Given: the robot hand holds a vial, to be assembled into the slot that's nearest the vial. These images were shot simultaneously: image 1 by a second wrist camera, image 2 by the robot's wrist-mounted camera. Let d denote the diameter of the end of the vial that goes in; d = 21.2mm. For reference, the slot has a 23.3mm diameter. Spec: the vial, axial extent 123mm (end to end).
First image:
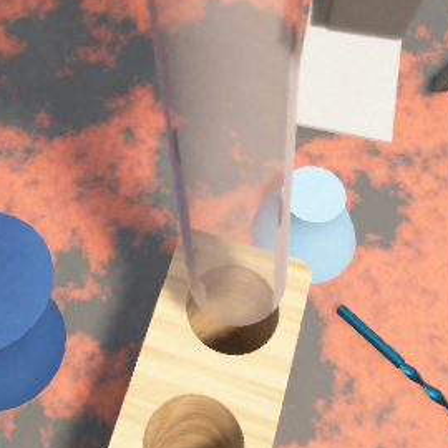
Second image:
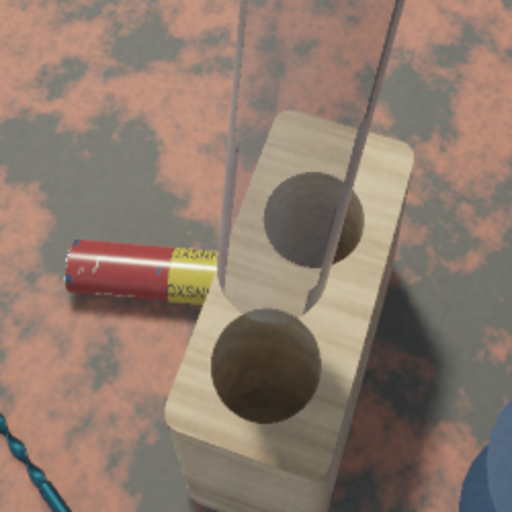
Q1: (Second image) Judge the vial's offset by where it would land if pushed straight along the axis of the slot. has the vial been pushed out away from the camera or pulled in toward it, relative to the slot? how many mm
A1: pushed out away from the camera, 7 mm
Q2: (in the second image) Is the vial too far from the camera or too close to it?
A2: Too far from the camera, by 7 mm.
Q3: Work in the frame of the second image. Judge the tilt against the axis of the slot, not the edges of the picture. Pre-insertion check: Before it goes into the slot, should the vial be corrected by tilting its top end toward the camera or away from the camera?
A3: Its top end should be tilted 2° toward the camera.
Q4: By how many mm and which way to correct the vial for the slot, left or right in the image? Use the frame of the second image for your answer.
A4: 2 mm left
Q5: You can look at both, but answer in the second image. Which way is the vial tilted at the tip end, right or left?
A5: Left
